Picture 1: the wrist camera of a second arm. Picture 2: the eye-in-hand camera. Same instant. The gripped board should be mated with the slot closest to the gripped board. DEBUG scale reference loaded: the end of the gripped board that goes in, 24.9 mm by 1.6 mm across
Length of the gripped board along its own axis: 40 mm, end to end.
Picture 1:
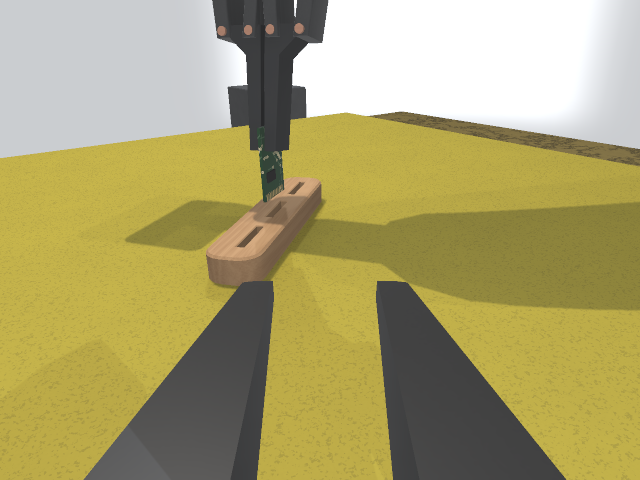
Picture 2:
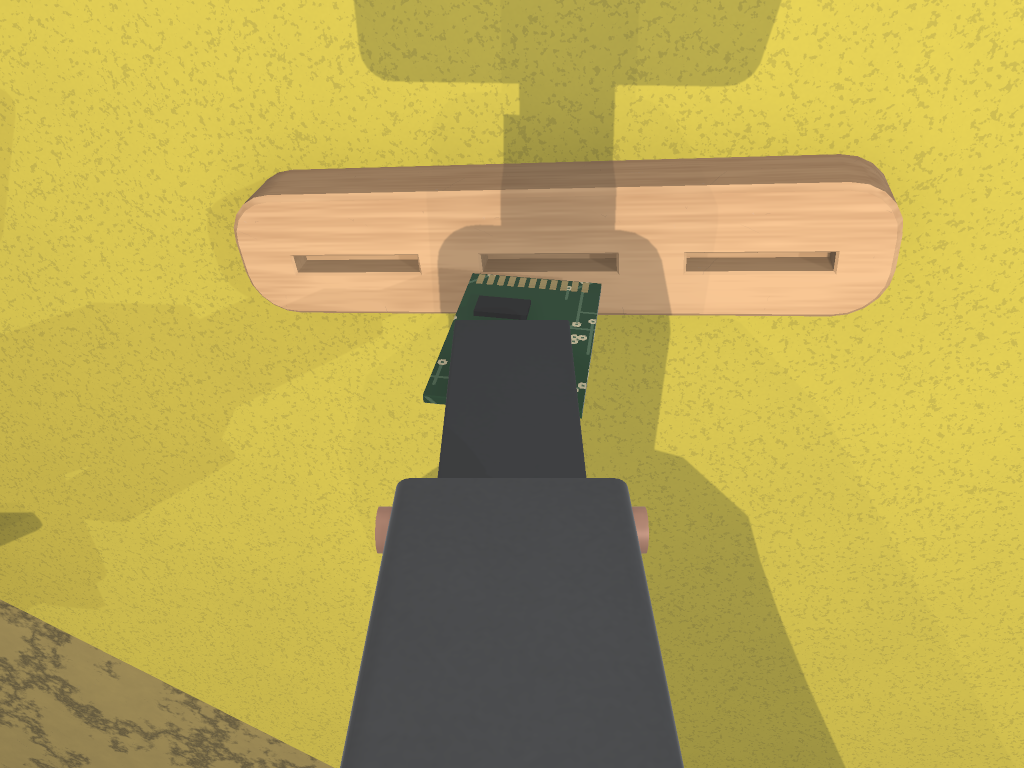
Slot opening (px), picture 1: [276, 208]
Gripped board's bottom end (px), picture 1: [274, 195]
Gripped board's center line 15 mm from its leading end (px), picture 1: [272, 169]
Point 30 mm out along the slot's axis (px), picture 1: [273, 156]
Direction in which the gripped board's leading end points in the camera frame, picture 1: [0.03, 0.92, 0.40]
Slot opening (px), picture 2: [547, 264]
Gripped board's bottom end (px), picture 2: [536, 281]
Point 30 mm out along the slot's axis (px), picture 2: [524, 349]
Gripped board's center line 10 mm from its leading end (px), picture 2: [529, 308]
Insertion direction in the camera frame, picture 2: [0.17, -0.60, 0.78]
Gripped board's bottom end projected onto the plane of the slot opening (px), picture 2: [542, 261]
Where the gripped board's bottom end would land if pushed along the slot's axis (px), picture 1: [275, 208]
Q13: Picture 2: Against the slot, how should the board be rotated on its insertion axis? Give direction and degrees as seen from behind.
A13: Anticlockwise 6°
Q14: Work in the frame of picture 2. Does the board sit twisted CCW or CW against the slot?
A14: It sits twisted 6° CW.
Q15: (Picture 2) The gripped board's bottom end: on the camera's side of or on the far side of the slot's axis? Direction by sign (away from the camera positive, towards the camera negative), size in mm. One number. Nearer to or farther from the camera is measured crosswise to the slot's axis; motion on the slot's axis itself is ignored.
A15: -0.3
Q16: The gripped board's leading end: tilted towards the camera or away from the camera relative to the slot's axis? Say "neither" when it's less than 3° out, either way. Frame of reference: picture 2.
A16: neither
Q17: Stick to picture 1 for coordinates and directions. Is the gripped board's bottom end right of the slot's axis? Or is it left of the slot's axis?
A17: Left
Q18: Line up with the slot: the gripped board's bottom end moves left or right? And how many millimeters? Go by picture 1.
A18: 0.9 mm right
